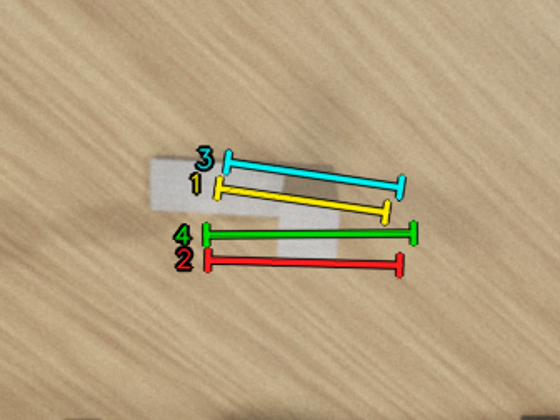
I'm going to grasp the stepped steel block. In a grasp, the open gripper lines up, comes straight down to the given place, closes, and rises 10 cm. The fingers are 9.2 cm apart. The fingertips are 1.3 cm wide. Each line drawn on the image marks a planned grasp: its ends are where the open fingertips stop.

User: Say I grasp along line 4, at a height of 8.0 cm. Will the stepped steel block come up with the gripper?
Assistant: No.
